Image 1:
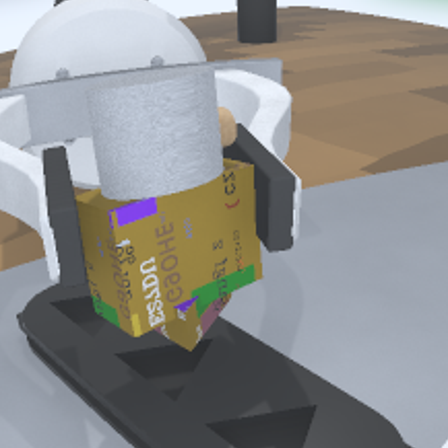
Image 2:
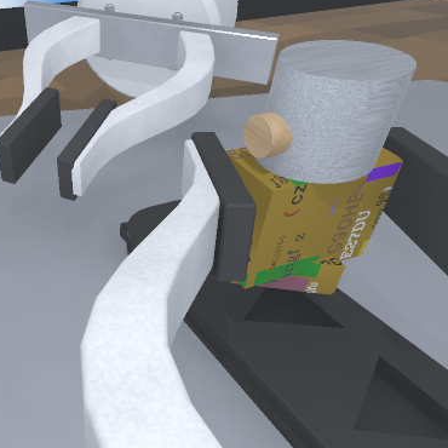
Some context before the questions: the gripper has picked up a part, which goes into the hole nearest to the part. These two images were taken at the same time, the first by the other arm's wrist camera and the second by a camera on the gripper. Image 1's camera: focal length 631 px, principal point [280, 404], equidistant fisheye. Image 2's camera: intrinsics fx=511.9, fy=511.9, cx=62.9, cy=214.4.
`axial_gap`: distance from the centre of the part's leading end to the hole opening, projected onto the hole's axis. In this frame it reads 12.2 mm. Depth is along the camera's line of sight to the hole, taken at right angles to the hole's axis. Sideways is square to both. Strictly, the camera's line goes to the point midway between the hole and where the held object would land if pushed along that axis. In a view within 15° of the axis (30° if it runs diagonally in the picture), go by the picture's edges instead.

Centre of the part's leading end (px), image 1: [184, 321]
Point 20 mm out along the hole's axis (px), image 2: [301, 249]
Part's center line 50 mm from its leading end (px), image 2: [331, 104]
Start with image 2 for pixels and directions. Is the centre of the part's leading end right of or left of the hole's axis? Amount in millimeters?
Left, 5.2 mm
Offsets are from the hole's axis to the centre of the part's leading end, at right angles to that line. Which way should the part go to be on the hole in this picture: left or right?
right
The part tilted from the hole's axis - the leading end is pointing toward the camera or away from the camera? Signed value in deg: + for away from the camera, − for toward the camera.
+3.9
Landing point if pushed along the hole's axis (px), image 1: [188, 360]
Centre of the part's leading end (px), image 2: [275, 270]
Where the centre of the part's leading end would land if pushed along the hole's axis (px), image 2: [267, 303]
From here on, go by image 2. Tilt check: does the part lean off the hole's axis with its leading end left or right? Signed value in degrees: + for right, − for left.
-4.1
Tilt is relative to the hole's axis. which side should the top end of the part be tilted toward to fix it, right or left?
left
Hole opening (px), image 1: [167, 363]
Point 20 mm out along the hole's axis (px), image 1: [159, 297]
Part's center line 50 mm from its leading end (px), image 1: [155, 122]
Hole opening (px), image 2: [287, 305]
